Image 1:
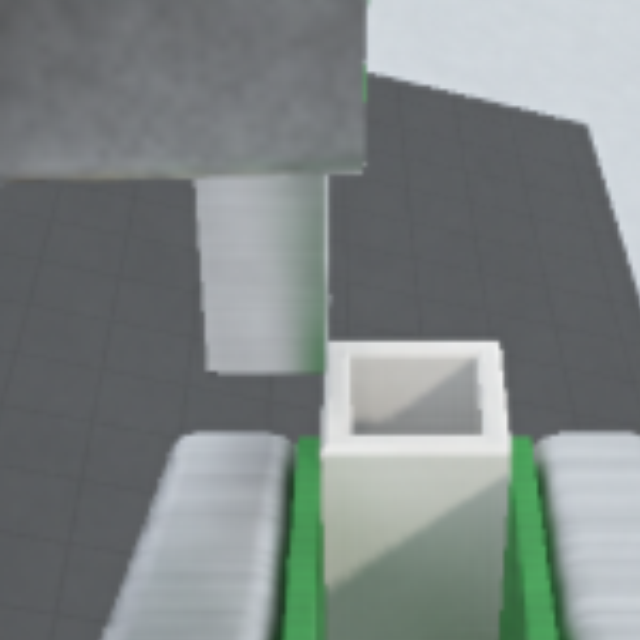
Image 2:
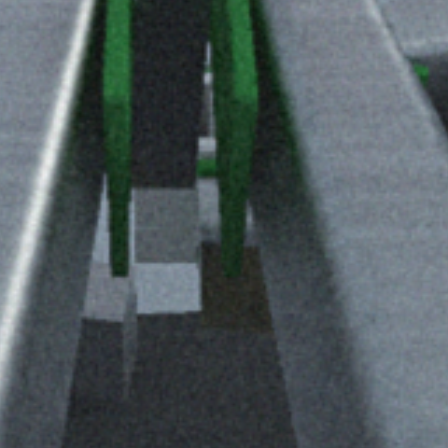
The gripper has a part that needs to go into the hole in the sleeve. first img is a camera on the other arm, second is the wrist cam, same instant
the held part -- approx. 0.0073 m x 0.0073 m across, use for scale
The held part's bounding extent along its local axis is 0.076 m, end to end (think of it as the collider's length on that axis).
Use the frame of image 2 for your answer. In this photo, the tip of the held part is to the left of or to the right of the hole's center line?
Left
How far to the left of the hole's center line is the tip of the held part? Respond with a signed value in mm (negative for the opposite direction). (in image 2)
2.0
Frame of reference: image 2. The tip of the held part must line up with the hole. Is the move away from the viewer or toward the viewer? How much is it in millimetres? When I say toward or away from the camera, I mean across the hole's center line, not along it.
9.2 mm away
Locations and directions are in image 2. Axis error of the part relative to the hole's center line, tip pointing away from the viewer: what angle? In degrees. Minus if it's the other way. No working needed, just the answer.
-1
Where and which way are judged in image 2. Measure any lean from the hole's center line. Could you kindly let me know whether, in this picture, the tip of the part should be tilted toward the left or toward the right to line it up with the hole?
The tip should be tilted toward the right.
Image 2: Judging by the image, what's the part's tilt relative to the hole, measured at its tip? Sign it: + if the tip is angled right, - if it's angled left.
-2°
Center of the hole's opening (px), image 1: (414, 390)
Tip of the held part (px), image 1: (270, 343)
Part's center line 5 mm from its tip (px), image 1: (268, 279)
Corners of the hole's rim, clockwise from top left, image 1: (350, 352), (476, 352), (483, 432), (347, 432)
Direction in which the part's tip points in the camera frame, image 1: [-0.02, 0.76, 0.65]
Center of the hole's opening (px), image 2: (179, 108)
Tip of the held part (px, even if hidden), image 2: (162, 163)
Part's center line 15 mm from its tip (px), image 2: (167, 79)
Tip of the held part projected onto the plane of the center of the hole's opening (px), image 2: (162, 174)
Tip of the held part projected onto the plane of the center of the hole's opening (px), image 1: (272, 369)
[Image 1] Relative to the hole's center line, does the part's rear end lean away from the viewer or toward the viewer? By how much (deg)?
2 degrees toward
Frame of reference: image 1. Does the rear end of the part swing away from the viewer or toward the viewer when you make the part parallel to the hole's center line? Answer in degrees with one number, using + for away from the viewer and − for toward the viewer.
2
